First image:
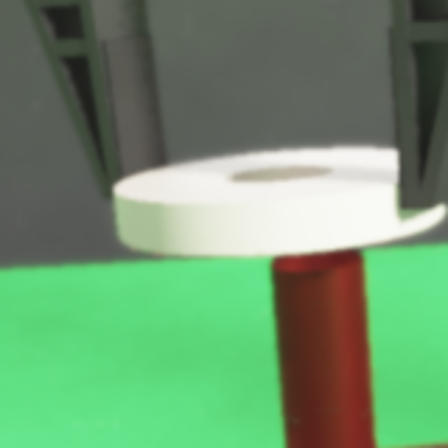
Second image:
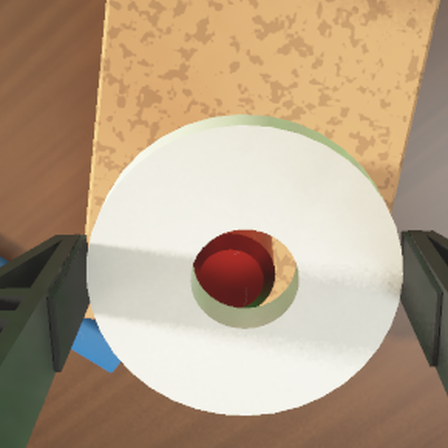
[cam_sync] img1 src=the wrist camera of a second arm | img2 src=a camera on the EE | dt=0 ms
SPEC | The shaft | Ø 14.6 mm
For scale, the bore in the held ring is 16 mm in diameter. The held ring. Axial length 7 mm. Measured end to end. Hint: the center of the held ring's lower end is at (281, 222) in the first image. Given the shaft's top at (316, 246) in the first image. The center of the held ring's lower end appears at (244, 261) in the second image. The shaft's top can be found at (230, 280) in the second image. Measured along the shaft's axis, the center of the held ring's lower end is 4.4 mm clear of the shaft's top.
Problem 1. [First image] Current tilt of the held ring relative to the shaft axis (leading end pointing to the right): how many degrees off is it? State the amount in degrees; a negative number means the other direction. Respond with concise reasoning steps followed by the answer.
Leading end at (281, 222)
10 mm back along its center line: (276, 152)
If it were straight, that would be at (276, 152)
The difference has a component of 0.0 px to the left
At about 7.05 px/mm, that's 0.0 / 7.05 = 0.0 mm
Its rear end leans asin(0.0 / 10) = 0° that way
Answer: 0
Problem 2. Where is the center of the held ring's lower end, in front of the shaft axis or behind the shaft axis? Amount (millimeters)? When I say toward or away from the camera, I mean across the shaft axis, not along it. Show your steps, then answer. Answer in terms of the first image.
The first image: leading end at (281, 222), shaft at (316, 246)
The second image: leading end at (244, 261), shaft at (230, 280)
Let g be the gap along the axis, d the offset away from the first image's camera, and s the offset to the right in the first image
s ≈ -4.7 mm
In the first image it looks 3.8 mm out along the axis: 0.98 g + 0.19 d = 3.8
In the second image it looks -2.9 mm out along the axis: 0.41 g + 0.73 d + 0.54 s = -2.9
Solving: g = 4.5 mm, d = -3.0 mm
Answer: 3.0 mm in front
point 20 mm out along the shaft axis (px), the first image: (306, 108)
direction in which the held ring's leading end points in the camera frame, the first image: [0.07, 0.94, 0.33]
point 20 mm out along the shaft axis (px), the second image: (229, 338)
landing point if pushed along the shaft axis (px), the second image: (244, 250)
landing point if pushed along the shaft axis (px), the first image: (284, 253)
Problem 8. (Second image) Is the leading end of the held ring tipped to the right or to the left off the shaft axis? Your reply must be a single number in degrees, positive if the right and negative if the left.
0
